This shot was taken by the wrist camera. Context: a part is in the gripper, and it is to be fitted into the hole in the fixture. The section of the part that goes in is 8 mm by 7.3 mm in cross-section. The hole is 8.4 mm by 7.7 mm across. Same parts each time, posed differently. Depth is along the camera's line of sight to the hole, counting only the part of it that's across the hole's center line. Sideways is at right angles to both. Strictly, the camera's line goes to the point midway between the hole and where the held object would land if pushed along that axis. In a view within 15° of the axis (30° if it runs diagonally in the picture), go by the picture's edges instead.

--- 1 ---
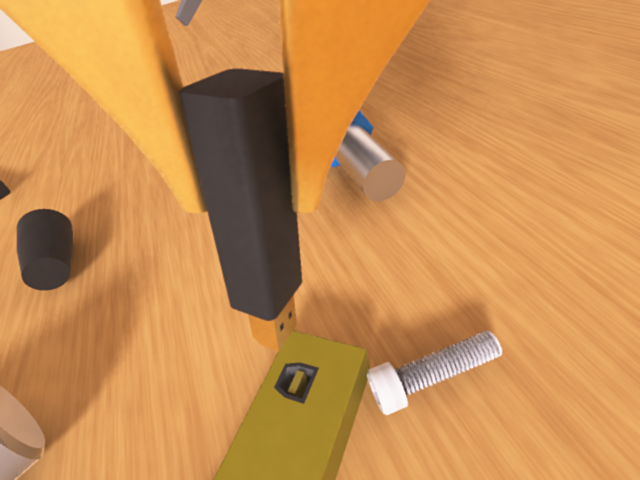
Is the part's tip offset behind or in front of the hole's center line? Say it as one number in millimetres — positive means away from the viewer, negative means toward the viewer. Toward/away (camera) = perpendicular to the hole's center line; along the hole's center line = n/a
-3.6
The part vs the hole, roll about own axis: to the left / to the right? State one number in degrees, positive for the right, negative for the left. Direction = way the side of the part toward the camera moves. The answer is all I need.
-3
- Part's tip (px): (273, 333)
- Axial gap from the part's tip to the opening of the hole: 27.7 mm

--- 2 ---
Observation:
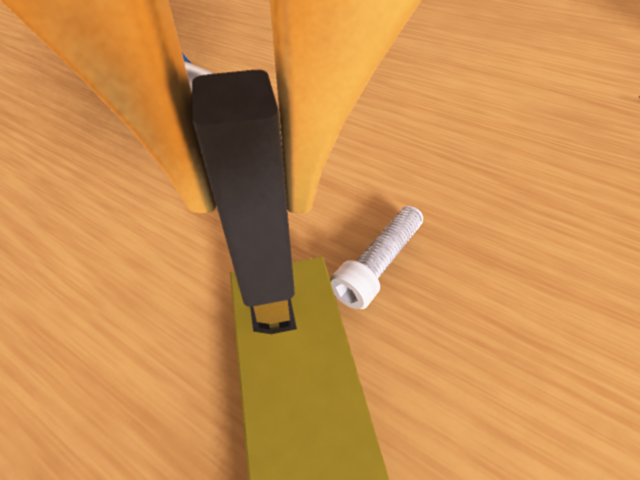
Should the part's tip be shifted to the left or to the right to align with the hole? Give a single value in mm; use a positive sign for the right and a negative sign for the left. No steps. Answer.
0.0
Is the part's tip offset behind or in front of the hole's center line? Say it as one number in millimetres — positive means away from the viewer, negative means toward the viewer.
0.0
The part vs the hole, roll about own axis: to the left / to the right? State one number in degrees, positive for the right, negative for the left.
0
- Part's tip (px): (271, 308)
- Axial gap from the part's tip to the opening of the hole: 2.2 mm

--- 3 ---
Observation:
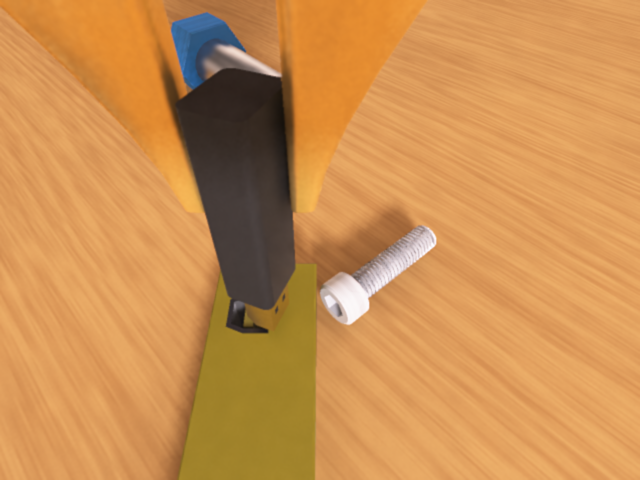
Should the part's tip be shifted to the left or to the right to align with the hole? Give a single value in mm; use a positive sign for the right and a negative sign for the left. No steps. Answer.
-4.1
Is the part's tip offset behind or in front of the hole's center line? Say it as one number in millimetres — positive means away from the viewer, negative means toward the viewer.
-2.2
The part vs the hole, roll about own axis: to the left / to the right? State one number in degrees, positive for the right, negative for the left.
-22
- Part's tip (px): (267, 312)
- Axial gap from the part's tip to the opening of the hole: 1.6 mm

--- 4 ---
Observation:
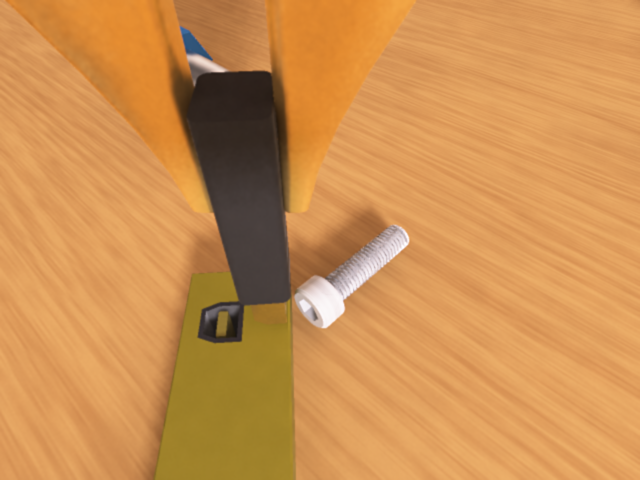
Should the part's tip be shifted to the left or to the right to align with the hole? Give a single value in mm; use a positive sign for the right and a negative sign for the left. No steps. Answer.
-11.4
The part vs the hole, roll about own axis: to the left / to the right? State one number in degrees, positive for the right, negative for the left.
1
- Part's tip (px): (270, 309)
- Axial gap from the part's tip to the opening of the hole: 1.1 mm

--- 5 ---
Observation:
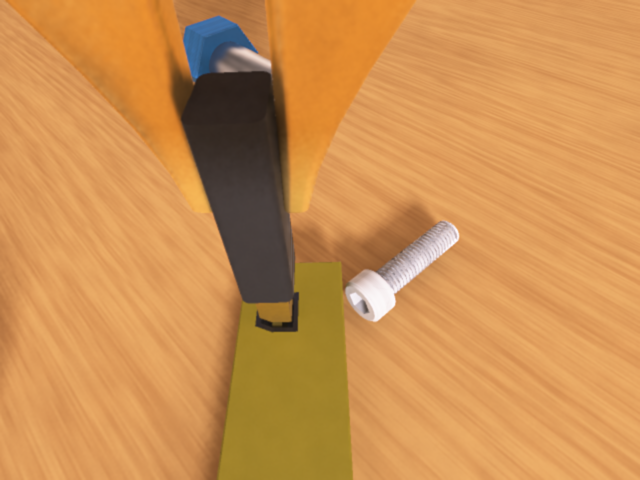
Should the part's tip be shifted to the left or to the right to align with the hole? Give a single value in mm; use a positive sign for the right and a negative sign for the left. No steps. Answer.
0.0
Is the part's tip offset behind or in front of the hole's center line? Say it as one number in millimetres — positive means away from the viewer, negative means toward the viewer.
0.0
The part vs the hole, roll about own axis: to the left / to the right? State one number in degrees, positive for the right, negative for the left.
0
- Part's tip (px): (276, 307)
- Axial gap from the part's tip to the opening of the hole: 2.0 mm

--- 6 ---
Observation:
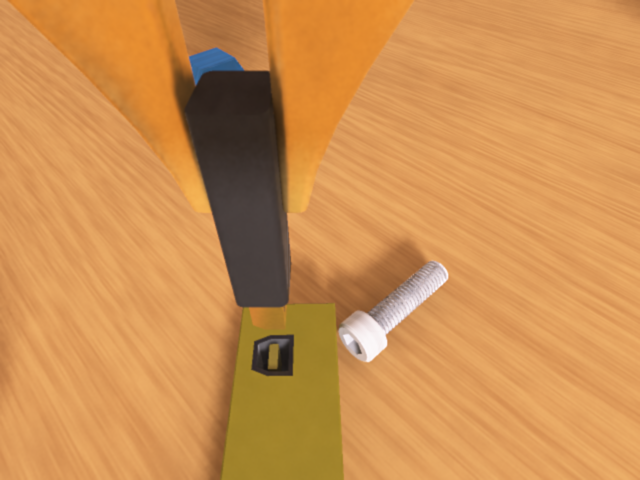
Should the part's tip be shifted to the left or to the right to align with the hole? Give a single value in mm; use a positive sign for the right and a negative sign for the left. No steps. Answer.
-1.1
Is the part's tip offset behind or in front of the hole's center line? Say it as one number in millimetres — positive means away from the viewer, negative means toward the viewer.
4.3
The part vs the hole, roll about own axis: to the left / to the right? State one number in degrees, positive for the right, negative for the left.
-1
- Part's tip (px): (270, 315)
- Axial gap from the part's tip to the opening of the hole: 11.1 mm

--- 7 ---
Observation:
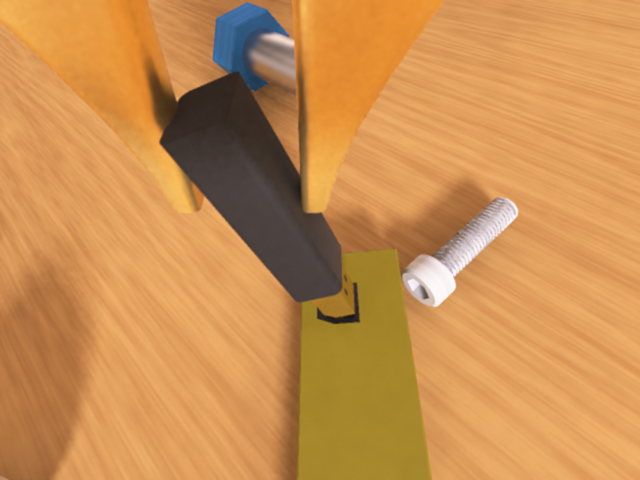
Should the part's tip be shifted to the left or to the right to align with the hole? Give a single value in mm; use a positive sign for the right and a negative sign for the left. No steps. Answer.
-0.4
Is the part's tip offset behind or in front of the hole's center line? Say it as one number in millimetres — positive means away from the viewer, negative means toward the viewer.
-1.8
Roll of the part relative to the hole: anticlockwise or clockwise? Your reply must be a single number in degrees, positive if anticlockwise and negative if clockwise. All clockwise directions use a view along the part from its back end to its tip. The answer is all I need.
0
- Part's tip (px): (339, 301)
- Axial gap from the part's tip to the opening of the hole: 3.9 mm

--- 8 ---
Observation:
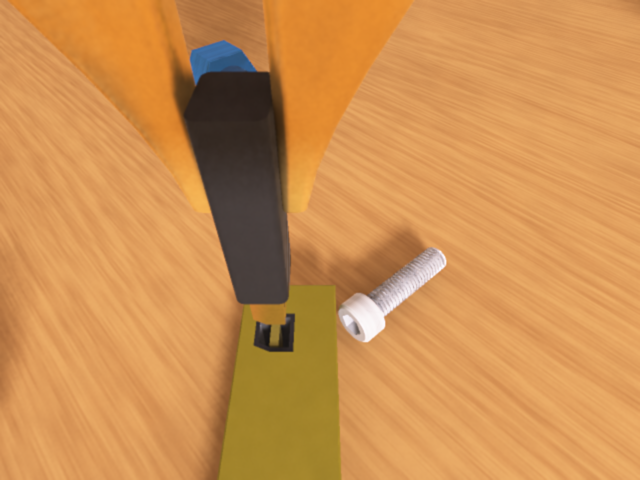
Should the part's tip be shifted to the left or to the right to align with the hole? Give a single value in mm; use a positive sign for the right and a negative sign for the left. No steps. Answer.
0.0
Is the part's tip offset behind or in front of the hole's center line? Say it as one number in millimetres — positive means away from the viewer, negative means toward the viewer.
0.0
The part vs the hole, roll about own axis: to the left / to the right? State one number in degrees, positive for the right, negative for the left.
0
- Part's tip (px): (270, 309)
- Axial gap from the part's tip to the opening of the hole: 10.8 mm
